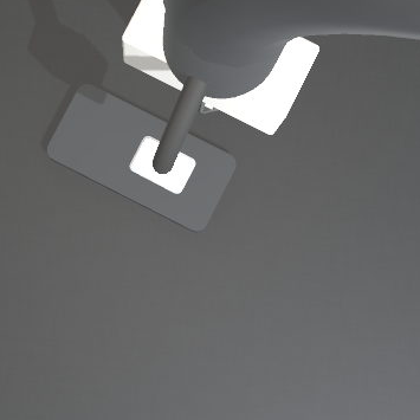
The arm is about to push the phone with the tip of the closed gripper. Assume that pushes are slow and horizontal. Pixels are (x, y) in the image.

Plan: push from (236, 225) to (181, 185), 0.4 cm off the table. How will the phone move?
It slides along with almost no turn.
